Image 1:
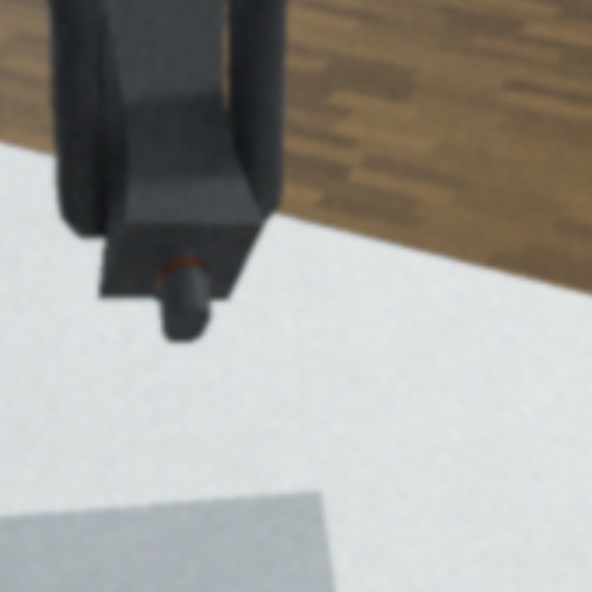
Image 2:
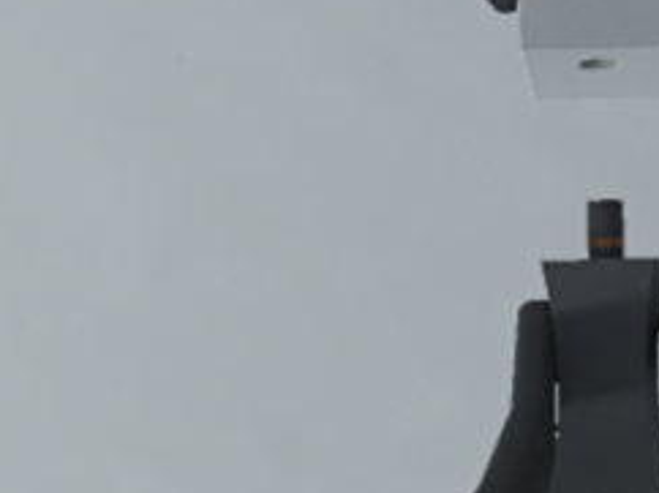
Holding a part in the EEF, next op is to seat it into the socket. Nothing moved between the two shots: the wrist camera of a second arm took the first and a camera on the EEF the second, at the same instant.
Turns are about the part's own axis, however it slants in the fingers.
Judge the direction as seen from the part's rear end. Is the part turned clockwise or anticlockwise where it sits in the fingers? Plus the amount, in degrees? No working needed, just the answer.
10° anticlockwise
